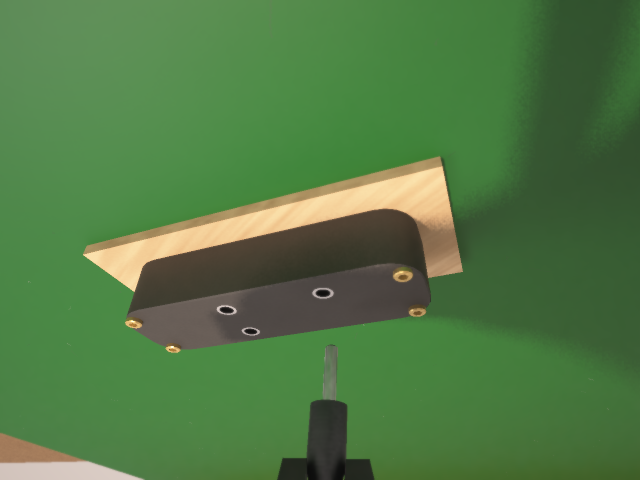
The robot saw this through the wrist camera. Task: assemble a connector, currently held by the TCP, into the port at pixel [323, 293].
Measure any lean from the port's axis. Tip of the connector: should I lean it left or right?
Left.
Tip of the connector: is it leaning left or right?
Right.
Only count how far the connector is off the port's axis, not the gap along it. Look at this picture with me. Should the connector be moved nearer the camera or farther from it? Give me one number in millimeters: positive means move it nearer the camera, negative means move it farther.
+12 mm
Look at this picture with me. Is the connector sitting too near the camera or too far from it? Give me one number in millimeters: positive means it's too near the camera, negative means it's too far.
-12 mm
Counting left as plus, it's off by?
-3 mm
